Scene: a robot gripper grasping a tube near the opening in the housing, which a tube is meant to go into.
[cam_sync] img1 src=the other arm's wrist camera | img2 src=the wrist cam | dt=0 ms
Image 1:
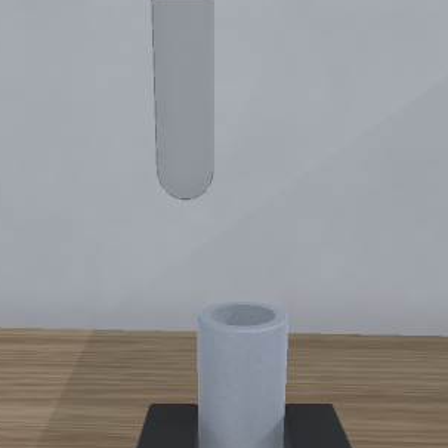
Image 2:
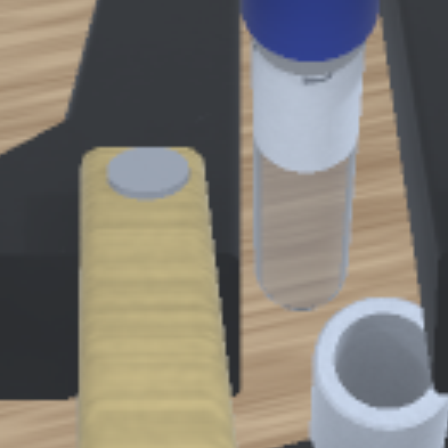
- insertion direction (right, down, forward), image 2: [0.01, 0.62, 0.79]
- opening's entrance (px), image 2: (385, 360)
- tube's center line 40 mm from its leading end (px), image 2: (308, 51)
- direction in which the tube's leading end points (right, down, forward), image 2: [0.01, 0.62, 0.79]
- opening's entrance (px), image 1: (242, 314)
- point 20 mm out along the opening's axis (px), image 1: (244, 193)
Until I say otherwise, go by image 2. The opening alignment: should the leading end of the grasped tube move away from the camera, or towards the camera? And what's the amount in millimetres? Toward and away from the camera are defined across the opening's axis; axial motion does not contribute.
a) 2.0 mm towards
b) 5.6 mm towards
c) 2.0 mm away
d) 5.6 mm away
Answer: c
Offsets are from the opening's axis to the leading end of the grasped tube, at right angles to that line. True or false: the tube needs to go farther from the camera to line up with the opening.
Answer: True
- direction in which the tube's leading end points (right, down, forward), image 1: [0.00, 0.89, 0.45]
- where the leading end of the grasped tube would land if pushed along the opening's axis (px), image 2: (297, 369)
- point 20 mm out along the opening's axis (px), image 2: (396, 269)
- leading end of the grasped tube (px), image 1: (185, 199)
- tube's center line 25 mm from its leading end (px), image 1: (182, 23)
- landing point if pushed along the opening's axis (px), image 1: (187, 311)
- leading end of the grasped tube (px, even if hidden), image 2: (300, 285)
